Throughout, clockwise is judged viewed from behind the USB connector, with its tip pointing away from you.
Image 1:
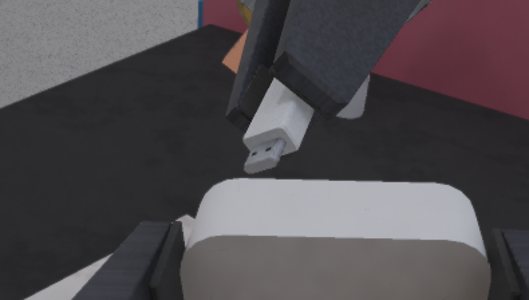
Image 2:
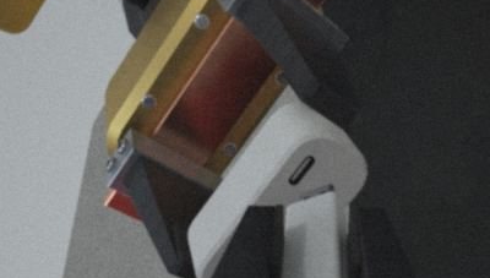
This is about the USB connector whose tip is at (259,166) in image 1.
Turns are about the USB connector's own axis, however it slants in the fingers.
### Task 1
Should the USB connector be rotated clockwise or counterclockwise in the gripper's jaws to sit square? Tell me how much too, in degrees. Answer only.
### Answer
22° clockwise
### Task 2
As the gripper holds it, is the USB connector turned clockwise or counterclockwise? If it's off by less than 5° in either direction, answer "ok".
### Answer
counterclockwise
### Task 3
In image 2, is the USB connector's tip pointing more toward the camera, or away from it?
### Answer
away
